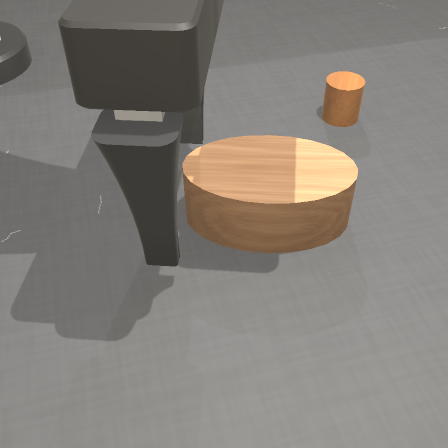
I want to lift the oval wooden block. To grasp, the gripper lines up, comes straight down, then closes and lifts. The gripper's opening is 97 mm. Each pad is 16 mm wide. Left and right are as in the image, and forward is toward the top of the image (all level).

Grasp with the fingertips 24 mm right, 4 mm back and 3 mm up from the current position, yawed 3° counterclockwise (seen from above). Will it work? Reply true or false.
true
